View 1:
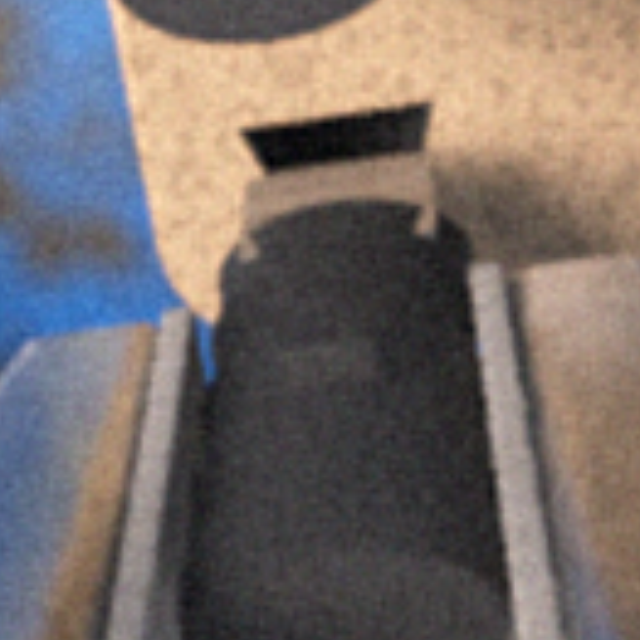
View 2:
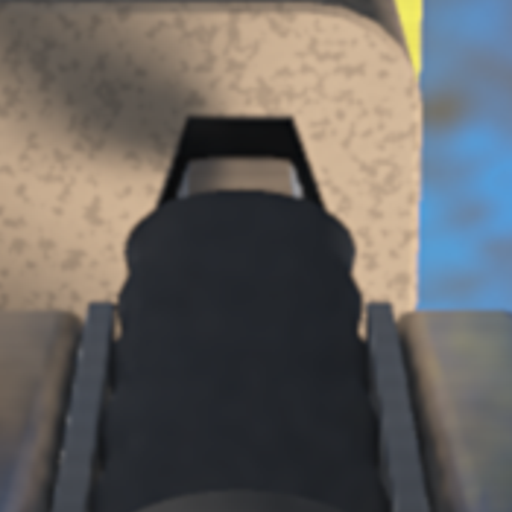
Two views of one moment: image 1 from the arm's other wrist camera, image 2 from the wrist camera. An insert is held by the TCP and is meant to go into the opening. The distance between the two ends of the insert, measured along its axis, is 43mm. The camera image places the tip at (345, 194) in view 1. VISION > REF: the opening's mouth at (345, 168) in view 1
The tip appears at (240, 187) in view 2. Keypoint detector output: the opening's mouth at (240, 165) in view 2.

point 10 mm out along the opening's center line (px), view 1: (345, 239)
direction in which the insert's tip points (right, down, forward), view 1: [0.00, -0.26, 0.97]
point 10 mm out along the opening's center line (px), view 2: (240, 226)
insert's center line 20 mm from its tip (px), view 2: (240, 328)
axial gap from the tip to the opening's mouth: 3.8 mm
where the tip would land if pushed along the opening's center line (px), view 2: (240, 165)
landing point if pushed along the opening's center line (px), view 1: (345, 168)

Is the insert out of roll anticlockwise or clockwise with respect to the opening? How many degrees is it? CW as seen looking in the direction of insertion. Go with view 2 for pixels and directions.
0 degrees

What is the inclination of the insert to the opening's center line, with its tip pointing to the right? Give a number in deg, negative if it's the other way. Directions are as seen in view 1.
0
